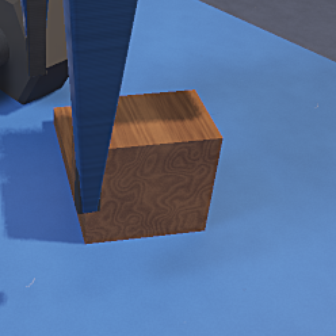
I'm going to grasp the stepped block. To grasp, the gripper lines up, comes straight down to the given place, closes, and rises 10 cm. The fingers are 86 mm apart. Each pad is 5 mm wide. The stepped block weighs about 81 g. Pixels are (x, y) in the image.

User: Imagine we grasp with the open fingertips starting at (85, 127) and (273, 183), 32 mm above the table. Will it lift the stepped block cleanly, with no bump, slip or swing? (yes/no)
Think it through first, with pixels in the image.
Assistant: Way in: clear.
The fingers overlap it by 20 mm from their tips.
They meet a corner or a slope.
That's too steep for friction to hold.
Answer: no
